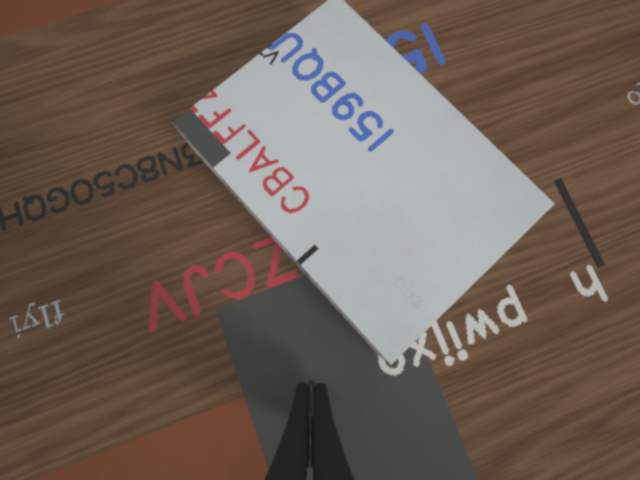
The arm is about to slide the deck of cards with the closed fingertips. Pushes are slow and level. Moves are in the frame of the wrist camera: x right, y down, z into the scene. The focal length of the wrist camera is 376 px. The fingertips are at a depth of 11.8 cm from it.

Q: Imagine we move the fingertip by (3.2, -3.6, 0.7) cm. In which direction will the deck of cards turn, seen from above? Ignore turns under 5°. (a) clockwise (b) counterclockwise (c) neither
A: b
